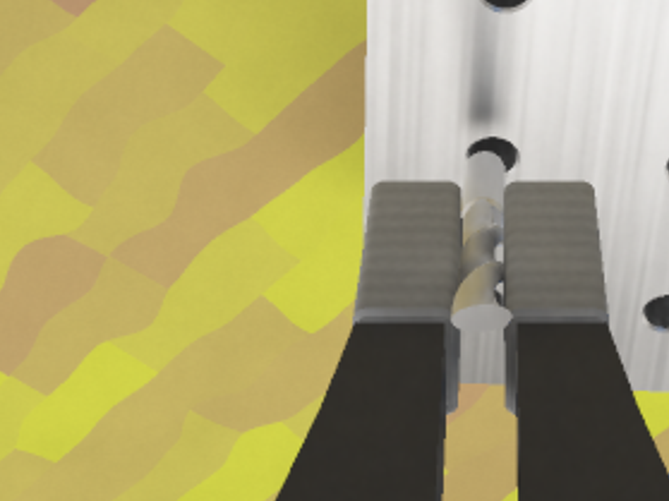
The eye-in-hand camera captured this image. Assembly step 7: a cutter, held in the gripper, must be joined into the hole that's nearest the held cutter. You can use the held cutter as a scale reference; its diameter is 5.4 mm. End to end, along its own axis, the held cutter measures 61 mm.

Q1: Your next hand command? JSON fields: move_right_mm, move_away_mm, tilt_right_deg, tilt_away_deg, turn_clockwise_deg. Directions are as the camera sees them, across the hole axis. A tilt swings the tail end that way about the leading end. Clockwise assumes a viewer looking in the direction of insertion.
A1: {"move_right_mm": 1.0, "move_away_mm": 2.5, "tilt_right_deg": 0, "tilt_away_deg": 28, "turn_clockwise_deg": 0}

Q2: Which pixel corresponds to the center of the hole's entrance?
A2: [492, 158]

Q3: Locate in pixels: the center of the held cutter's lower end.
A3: [484, 170]

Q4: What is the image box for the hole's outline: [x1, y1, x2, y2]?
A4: [468, 139, 516, 177]

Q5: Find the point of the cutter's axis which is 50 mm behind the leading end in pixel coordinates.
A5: [482, 281]

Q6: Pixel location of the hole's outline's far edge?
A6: [492, 177]

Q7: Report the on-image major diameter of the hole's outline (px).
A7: 49 px

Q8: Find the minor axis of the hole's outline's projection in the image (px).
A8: 38 px

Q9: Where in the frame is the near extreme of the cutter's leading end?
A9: [484, 154]

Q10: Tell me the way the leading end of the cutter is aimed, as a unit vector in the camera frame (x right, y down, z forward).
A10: [0.00, -0.04, 1.00]

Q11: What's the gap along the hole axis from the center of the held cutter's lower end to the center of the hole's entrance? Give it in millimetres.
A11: 5.5 mm

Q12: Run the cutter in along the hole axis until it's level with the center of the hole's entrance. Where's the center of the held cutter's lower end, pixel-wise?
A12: [485, 144]
